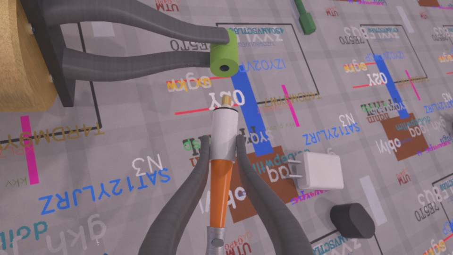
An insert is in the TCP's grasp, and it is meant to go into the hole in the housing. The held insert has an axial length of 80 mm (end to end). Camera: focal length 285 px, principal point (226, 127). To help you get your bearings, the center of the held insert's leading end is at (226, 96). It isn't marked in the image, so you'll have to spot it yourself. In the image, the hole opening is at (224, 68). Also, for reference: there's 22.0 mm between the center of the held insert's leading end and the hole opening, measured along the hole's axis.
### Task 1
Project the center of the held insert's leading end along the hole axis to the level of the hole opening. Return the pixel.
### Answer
(225, 64)
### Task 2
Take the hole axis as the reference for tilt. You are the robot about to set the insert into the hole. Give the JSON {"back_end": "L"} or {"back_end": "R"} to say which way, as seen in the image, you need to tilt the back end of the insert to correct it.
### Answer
{"back_end": "R"}
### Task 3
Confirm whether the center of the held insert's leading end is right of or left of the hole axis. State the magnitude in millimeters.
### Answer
Right, 1 mm
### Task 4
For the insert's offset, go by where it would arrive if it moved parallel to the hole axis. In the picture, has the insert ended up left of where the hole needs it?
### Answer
No
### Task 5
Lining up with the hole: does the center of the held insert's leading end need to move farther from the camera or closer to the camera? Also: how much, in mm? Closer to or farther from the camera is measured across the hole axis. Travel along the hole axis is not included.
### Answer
Farther, 3 mm
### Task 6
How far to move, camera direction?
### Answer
3 mm away from the camera.
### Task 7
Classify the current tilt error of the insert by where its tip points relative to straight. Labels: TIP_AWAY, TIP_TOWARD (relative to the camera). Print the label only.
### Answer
TIP_TOWARD
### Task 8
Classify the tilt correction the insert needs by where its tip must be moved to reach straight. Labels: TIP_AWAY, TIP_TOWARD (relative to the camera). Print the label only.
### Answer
TIP_AWAY
